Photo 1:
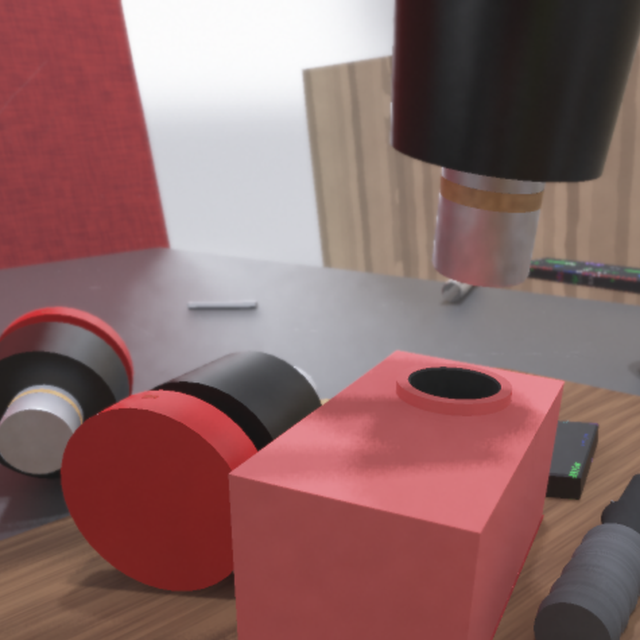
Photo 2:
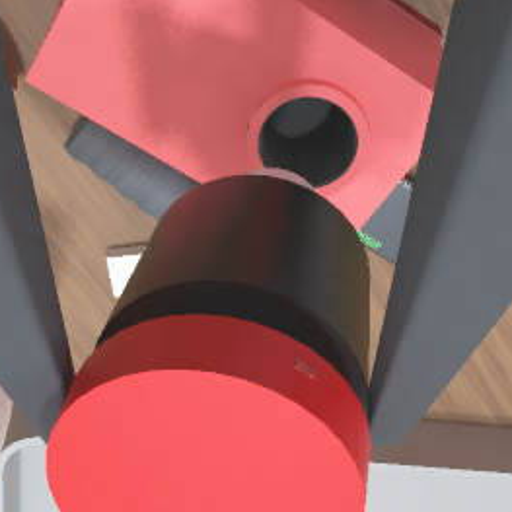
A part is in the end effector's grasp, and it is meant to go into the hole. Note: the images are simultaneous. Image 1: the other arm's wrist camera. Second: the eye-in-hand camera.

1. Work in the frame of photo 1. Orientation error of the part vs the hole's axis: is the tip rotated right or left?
left
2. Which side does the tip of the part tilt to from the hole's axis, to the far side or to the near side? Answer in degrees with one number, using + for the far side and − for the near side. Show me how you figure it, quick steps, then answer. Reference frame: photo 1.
If it were straight, the part would be seen about 79° from end-on
It's seen about 73° from end-on
Its rear end leans 79 - 73 = 6° to the near side, so its tip points to the far side
=> 6
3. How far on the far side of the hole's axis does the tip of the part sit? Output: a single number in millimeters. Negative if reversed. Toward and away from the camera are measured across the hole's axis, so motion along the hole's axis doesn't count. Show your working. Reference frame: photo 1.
Photo 1: tip at [479, 271], hole at [454, 382]
Photo 2: tip at [273, 211], hole at [307, 144]
Let g be the gap along the axis, d the offset away from photo 1's camera, and s the offset to the right in photo 1
s ≈ 3.0 mm
In photo 1 it looks 22.9 mm out along the axis: 0.94 g + 0.33 d = 22.9
In photo 2 it looks -7.0 mm across the axis (right is positive): 0.93 d - 0.37 s = -7.0
Solving: g = 26.6 mm, d = -6.3 mm
=> -6.3
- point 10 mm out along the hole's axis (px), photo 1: [458, 339]
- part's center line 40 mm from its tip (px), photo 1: [512, 46]
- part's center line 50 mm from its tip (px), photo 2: [233, 373]
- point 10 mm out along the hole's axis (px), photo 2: [308, 166]
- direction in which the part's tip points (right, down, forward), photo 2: [0.17, -0.66, 0.73]
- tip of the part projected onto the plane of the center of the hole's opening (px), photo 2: [275, 147]
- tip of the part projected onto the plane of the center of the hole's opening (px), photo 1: [467, 393]
